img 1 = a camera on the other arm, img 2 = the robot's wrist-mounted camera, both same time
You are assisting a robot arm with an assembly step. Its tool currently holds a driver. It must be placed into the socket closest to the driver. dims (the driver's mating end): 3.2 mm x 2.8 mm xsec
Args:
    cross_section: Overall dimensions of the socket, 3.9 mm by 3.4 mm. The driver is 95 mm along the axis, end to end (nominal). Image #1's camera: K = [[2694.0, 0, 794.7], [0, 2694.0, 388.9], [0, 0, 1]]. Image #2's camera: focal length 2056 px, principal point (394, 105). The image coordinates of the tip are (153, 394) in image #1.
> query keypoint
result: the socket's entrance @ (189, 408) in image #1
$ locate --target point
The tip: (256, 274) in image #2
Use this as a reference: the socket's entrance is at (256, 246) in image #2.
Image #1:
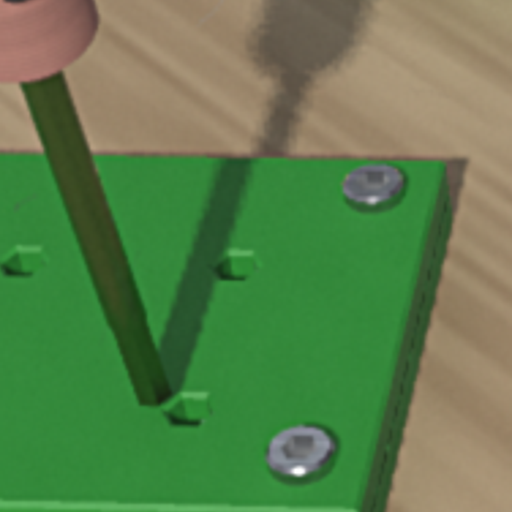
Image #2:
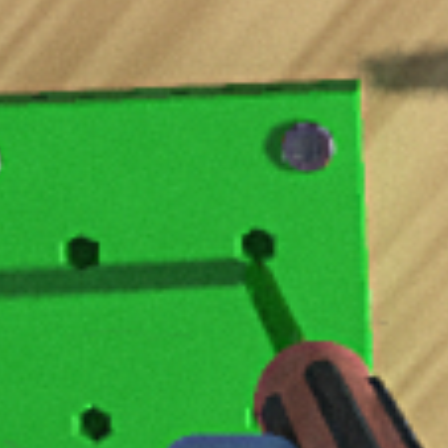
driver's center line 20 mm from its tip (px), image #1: (97, 234)
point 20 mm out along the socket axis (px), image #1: (144, 217)
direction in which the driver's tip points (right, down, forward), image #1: [0.02, 0.60, 0.80]
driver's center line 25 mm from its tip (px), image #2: (288, 342)
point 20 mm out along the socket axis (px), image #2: (242, 299)
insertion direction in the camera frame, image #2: [0.00, -0.19, 0.98]
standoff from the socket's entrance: 2 mm
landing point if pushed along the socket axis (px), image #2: (257, 270)
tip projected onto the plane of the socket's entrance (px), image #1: (157, 408)
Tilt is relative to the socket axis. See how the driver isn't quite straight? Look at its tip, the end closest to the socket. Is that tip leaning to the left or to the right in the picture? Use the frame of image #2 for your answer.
Left
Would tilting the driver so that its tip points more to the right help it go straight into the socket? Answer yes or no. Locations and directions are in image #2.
yes
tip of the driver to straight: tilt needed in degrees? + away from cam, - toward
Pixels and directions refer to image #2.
-3°
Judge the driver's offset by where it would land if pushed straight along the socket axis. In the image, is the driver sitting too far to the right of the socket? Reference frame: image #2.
Yes
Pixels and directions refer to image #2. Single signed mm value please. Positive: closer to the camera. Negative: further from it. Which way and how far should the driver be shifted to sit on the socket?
3
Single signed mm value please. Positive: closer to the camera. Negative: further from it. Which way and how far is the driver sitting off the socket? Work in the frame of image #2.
-3
